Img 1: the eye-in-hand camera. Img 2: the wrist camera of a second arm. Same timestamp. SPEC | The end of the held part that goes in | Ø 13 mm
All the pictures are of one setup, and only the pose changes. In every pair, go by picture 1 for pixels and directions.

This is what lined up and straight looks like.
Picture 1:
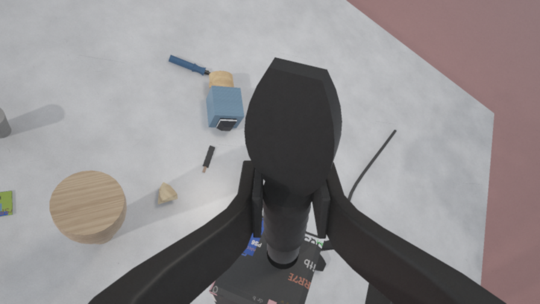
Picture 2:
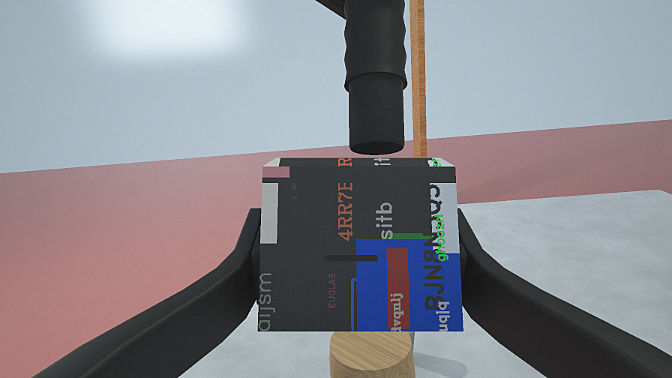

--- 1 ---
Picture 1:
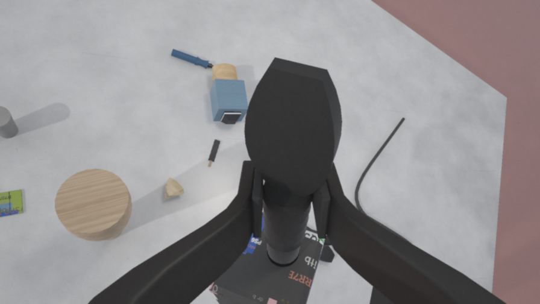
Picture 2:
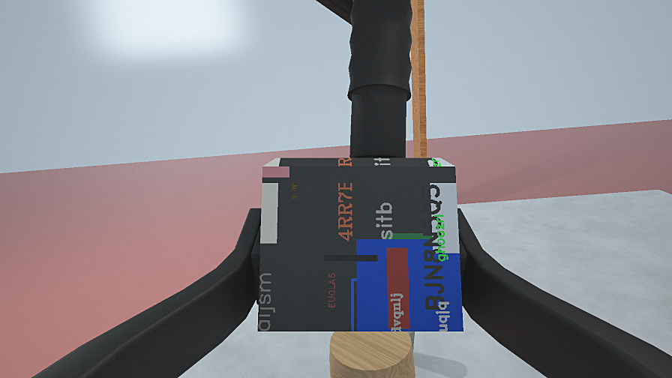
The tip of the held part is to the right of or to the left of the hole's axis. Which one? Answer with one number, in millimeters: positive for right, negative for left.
0
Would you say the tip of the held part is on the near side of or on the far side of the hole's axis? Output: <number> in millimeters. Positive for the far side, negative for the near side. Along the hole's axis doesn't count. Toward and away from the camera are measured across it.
0
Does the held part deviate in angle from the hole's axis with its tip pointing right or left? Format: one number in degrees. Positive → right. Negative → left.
-2
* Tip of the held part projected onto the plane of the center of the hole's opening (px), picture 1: (283, 250)

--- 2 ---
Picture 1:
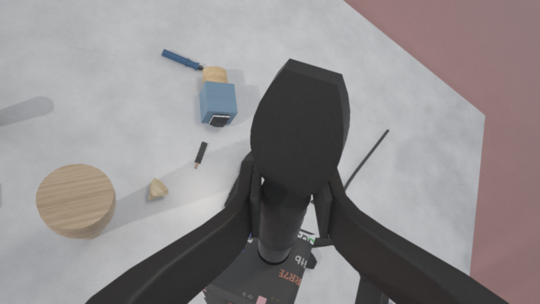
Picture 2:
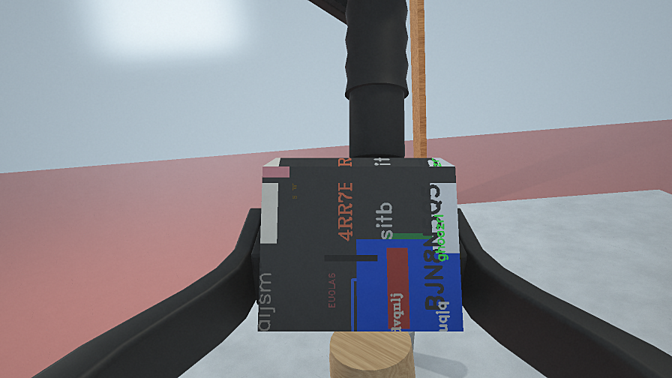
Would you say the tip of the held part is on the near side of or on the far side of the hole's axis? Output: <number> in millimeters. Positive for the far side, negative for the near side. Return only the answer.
0
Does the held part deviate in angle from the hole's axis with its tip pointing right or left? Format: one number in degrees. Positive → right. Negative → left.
-3
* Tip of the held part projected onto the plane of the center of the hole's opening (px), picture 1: (273, 249)

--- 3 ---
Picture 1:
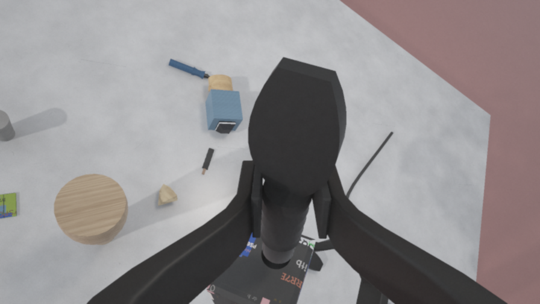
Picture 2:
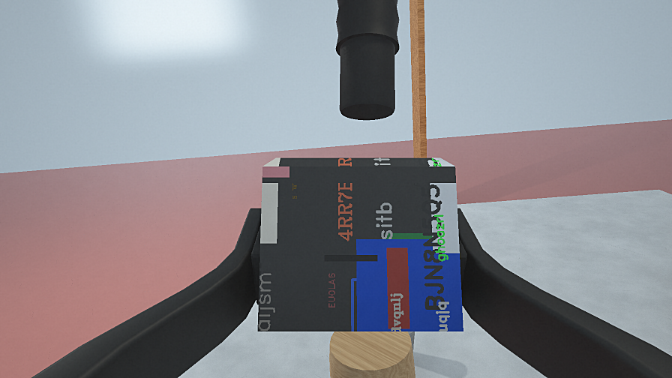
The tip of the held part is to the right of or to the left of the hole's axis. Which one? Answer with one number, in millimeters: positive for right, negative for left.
1
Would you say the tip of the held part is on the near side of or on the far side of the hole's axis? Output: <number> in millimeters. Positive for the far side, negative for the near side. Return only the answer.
-3
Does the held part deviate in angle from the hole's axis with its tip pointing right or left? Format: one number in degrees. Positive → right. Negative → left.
-2
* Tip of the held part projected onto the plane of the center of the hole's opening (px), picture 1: (277, 260)

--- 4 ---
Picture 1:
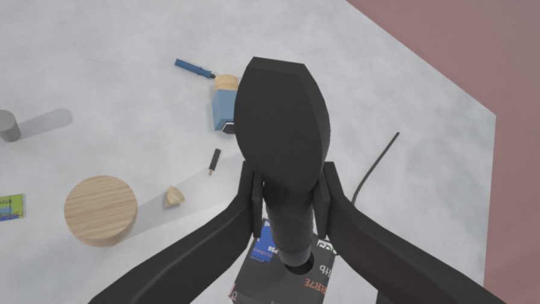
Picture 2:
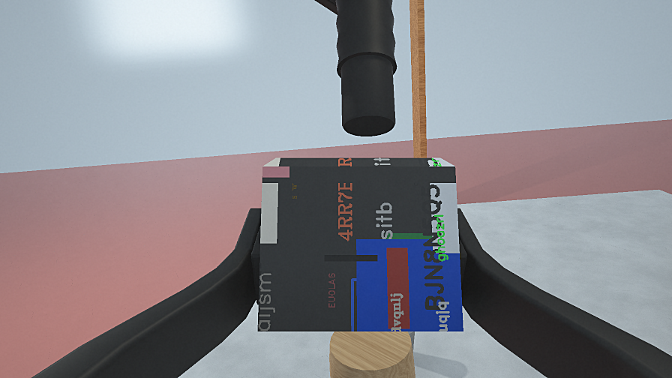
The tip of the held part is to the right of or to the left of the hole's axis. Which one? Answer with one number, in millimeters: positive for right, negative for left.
-2
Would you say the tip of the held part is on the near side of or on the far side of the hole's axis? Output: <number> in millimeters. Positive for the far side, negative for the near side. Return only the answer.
-1
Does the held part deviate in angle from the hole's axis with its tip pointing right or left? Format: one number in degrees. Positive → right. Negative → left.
6
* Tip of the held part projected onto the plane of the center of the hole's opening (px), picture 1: (292, 260)

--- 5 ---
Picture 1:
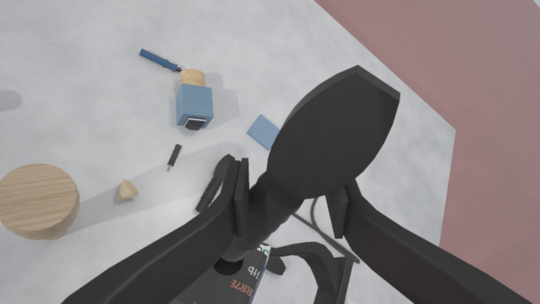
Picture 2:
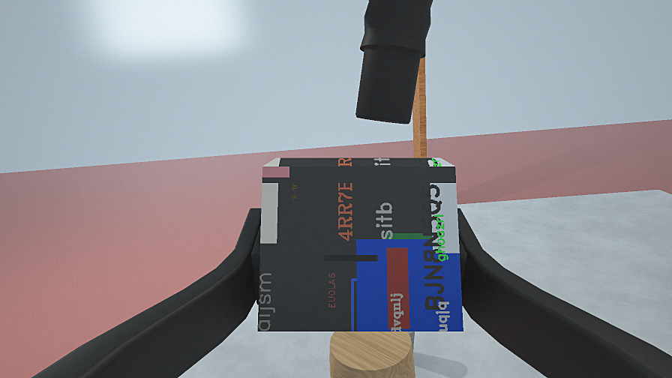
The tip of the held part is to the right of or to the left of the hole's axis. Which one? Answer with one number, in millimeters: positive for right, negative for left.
1
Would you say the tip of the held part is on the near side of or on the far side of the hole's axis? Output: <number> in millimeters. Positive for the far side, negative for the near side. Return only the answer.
1
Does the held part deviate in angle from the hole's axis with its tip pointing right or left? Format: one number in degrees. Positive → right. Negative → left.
-19
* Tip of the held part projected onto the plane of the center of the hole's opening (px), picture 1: (230, 256)
